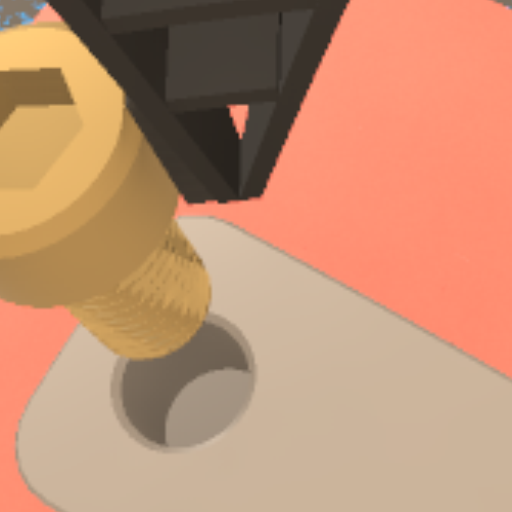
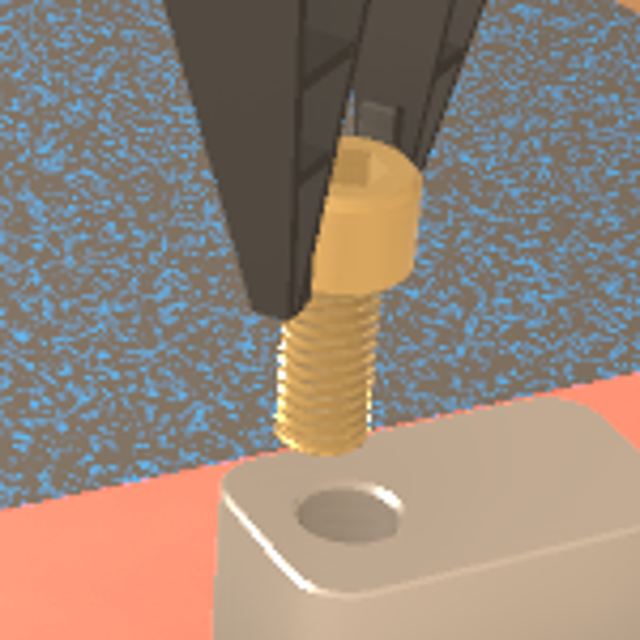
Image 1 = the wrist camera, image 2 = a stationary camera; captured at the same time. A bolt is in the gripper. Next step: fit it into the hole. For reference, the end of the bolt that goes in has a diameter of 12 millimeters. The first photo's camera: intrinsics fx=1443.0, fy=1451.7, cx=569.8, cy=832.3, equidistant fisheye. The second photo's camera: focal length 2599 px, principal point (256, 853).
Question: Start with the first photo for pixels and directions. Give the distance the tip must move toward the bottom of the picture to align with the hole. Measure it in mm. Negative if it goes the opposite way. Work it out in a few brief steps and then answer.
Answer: Tip at (151, 300), hole at (182, 380)
Gap along the axis ≈ 10.0 mm
Pushed straight in, it lands at (179, 335)
Its miss has a component of 45.6 px toward the top of the picture
Scale that way ≈ 9.77 px/mm
Offset = 45.6 / 9.77 = 4.7 mm
Answer: +4.7
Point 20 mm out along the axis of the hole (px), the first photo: (121, 312)
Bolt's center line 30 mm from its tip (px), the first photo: (39, 163)
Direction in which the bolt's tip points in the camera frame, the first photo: [0.00, -0.01, 1.00]
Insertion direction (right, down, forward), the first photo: [0.00, -0.01, 1.00]
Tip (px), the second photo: (320, 433)
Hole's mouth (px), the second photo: (348, 511)
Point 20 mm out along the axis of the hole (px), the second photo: (362, 373)
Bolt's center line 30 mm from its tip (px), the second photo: (340, 213)
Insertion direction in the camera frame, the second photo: [-0.06, 0.76, 0.65]
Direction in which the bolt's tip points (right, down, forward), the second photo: [-0.06, 0.76, 0.65]
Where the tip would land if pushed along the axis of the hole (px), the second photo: (315, 501)

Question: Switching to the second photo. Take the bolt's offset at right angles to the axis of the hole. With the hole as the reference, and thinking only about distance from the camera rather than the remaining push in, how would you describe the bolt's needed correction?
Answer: Closer to the camera
